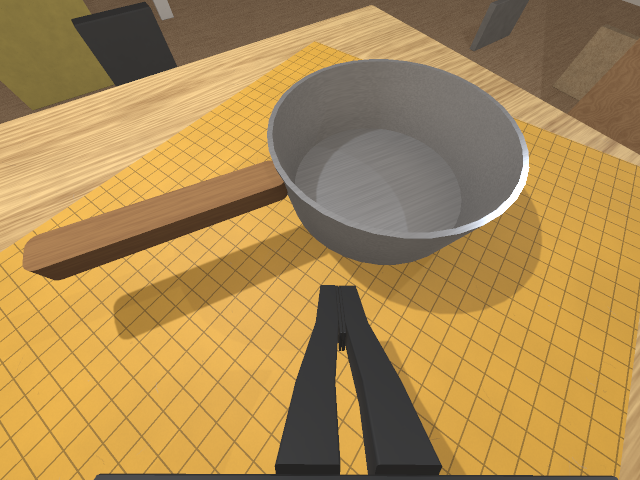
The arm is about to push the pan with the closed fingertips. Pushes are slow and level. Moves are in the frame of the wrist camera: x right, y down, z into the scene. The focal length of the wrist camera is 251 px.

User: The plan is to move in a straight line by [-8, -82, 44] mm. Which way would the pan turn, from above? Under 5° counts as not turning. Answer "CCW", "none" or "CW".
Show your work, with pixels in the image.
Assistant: The push goes from [337, 293] to [322, 162].
In the image, it goes mostly up.
The center of mass is at [372, 172]. Projected to the push's height, it's at [378, 150].
The push's line passes left of the center of mass.
Pushing up, left of the center of mass, turns it clockwise.
Answer: CW

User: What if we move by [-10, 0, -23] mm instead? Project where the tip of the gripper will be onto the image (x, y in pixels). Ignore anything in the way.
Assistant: [318, 305]

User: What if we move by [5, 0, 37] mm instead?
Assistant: [341, 281]
